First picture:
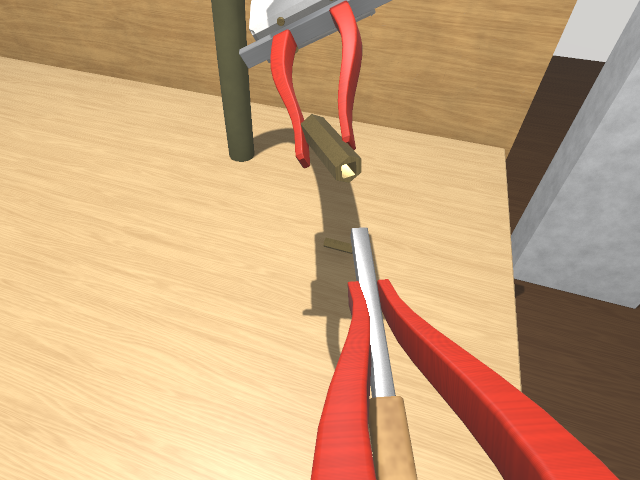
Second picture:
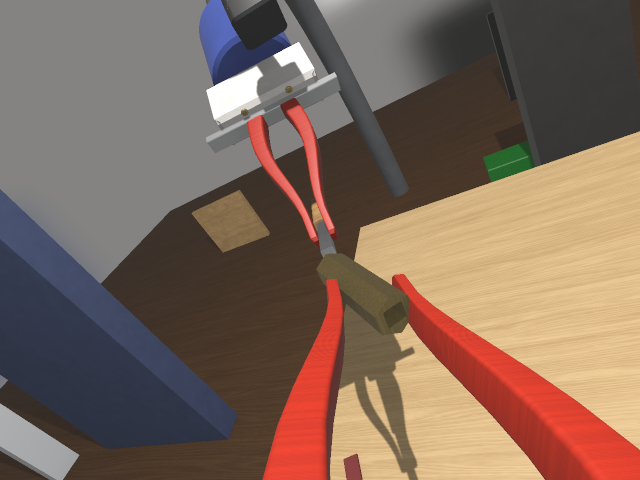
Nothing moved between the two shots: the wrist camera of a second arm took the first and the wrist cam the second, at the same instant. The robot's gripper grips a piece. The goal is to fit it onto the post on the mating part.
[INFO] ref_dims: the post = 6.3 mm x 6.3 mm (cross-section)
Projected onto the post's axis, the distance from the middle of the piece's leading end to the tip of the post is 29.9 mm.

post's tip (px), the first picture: (358, 232)
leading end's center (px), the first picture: (349, 170)
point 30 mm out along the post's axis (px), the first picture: (350, 175)
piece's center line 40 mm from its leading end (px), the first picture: (314, 128)
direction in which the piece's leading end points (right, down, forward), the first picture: [0.37, 0.65, -0.67]
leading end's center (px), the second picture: (332, 268)
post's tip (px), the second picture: (329, 254)
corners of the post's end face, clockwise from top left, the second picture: (320, 251), (332, 245), (338, 257), (325, 262)
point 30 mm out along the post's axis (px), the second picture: (334, 276)
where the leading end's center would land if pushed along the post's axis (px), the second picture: (327, 247)
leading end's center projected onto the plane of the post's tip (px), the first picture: (357, 227)

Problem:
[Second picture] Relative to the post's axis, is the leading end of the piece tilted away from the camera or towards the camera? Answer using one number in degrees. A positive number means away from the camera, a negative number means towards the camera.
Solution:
-7.0

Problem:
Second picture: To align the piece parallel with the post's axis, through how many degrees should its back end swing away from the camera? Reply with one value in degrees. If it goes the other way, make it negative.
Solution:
-7.0

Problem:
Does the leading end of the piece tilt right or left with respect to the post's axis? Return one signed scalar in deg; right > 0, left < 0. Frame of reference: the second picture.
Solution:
-21.1

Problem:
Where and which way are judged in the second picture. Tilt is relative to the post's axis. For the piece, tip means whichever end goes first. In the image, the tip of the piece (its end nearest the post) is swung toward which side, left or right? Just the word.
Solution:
left

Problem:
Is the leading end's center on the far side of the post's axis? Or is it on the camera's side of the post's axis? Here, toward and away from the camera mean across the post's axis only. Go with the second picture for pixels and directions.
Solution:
camera's side
